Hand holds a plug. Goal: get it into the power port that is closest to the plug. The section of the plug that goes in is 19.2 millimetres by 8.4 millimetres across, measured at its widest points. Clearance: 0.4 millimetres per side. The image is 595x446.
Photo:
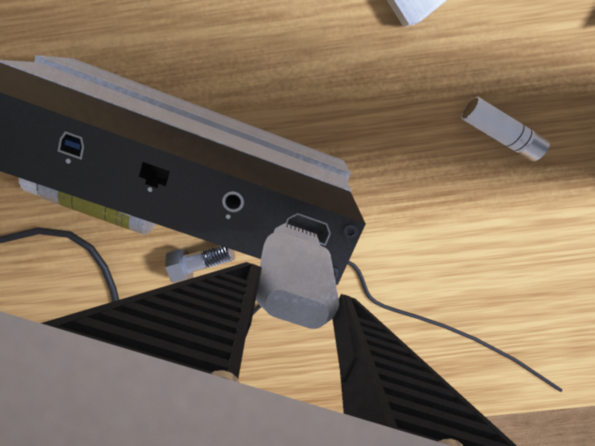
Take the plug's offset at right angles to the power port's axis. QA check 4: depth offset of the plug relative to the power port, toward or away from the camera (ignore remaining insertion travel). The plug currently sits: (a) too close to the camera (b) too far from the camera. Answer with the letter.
a
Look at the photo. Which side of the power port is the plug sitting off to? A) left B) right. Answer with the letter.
A
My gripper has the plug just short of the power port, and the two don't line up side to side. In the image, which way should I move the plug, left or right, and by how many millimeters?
Right, 5.0 mm
